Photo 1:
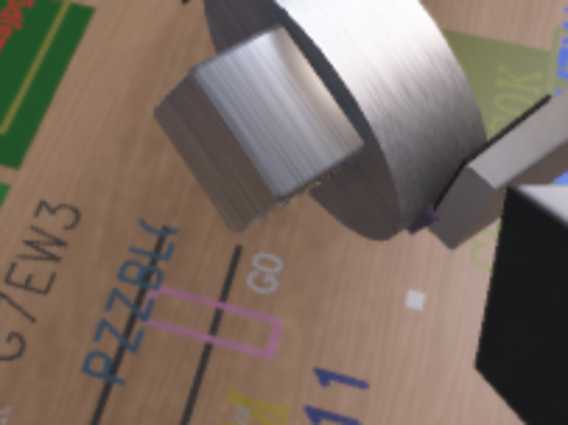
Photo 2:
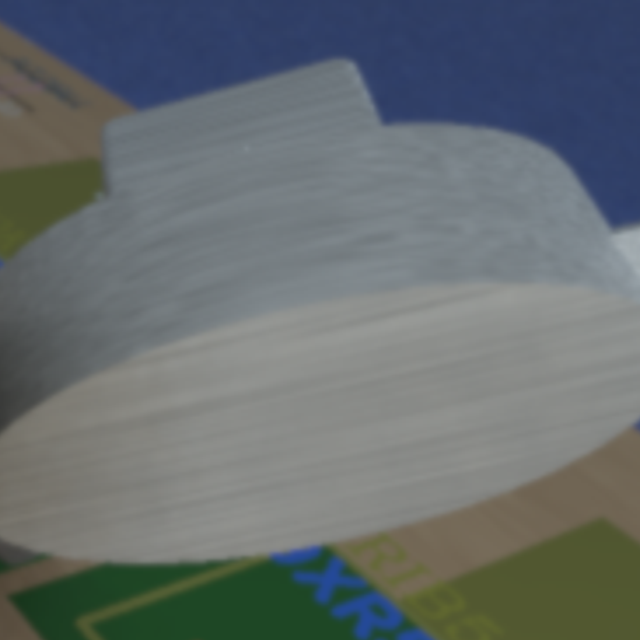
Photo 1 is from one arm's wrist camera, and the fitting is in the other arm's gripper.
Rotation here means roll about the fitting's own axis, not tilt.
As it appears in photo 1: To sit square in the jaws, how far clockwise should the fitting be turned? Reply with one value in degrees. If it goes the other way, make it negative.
-17
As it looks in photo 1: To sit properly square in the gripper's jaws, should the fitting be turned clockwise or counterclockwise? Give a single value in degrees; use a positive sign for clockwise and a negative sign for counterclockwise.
-17
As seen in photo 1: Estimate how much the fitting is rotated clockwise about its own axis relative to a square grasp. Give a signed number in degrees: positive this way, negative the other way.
17
